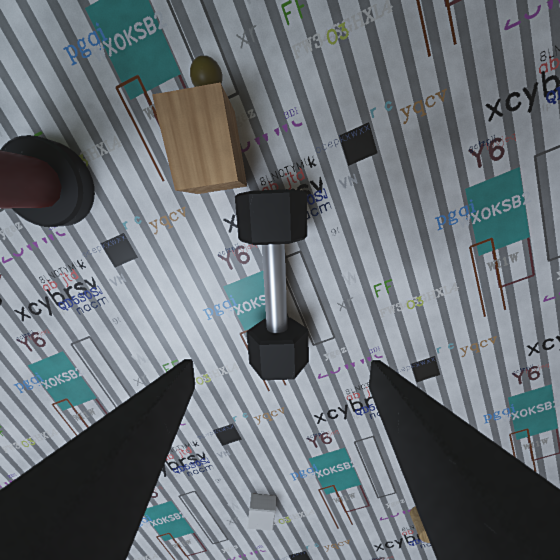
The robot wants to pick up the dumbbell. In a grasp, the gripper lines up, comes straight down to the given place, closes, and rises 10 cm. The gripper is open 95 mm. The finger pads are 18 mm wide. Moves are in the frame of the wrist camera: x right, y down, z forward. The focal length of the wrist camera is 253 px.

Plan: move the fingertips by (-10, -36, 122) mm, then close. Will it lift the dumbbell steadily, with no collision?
No

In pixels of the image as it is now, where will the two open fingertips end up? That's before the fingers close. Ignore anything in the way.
(225, 293) and (317, 294)

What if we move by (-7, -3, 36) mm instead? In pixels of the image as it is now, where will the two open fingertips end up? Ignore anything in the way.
(202, 348) and (341, 349)

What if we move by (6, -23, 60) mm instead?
(228, 314) and (350, 314)

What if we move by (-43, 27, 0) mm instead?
(115, 421) and (290, 423)

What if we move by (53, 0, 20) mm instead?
(290, 360) and (444, 361)
